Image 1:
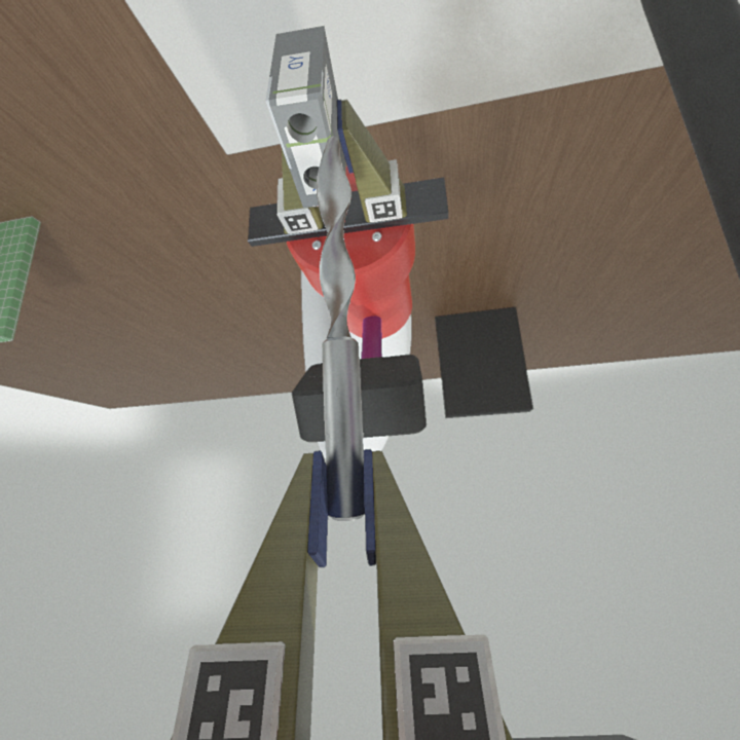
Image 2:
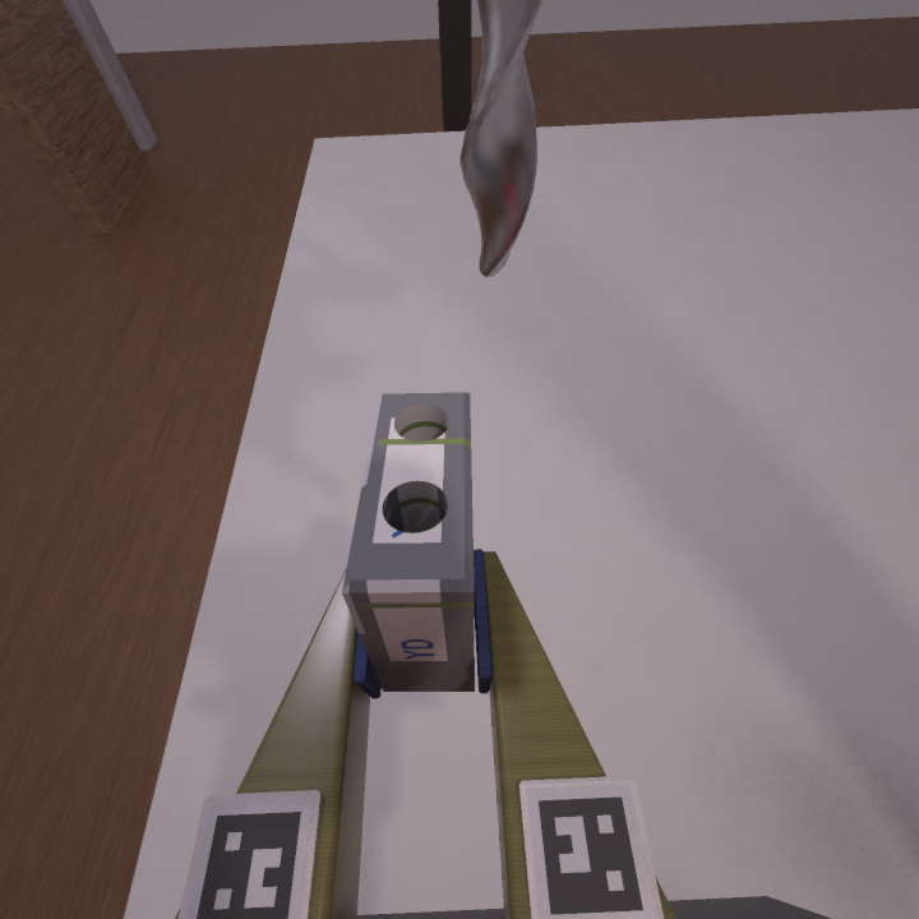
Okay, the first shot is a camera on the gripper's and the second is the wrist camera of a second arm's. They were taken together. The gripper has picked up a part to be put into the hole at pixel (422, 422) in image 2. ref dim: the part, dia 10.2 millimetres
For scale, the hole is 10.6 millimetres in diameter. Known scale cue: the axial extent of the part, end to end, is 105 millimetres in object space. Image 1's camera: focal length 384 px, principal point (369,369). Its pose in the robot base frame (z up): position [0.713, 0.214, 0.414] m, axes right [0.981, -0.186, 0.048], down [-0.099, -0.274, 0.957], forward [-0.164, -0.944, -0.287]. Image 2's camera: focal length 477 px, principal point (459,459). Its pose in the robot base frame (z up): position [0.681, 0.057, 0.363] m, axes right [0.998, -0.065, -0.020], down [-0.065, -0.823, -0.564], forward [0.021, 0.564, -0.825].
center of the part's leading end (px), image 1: (332,148)
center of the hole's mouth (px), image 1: (302,128)
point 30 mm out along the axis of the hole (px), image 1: (297,188)
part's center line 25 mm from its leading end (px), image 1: (335,228)
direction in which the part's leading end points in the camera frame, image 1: [-0.05, -0.99, 0.13]
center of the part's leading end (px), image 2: (495,254)
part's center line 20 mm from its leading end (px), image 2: (500,122)
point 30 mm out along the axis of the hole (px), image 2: (405,266)
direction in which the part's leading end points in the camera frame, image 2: [0.04, 0.42, 0.91]
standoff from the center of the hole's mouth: 2.73 cm
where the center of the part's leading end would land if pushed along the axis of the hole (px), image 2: (490,389)
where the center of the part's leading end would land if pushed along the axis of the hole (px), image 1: (333,93)

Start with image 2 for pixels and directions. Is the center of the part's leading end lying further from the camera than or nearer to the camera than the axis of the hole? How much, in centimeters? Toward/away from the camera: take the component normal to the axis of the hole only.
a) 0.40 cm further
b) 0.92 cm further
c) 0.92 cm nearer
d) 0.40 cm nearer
b

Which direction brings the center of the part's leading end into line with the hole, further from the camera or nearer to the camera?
nearer

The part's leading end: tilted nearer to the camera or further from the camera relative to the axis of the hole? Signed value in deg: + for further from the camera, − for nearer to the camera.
18

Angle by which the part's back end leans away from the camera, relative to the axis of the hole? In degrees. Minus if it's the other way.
-18
